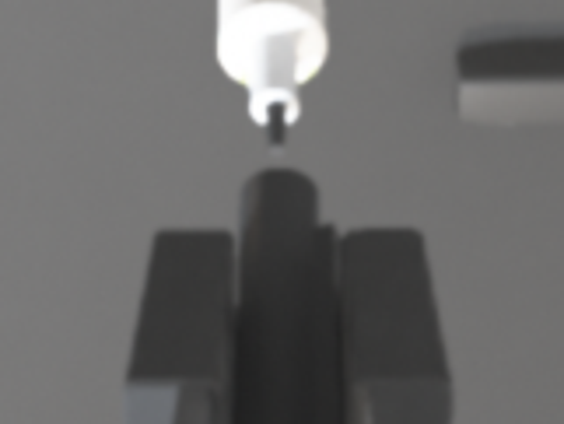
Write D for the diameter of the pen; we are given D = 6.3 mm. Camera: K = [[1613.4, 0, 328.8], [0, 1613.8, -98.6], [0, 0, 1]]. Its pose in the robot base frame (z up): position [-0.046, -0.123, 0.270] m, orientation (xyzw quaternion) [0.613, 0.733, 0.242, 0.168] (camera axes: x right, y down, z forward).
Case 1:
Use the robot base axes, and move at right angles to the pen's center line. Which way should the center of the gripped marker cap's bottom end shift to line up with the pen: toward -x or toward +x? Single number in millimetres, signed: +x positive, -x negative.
1.5
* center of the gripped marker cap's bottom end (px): [279, 196]
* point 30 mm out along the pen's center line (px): [283, 346]

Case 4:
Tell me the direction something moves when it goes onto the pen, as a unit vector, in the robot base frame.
[0.00, 0.00, -1.00]

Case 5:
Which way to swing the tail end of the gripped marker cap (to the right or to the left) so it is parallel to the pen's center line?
right
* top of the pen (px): [276, 150]
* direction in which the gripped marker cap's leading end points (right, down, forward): [-0.02, -0.52, 0.85]
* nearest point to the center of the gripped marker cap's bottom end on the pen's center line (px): [278, 206]
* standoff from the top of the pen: 9.4 mm
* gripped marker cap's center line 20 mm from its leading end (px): [279, 325]

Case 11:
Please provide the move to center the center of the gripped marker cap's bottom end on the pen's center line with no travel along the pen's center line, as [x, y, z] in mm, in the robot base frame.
[1.5, 0.2, 0.0]

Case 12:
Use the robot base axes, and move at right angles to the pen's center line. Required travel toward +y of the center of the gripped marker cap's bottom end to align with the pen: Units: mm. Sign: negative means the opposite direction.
0.2
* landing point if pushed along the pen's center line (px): [277, 140]
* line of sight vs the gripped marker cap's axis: 42 degrees
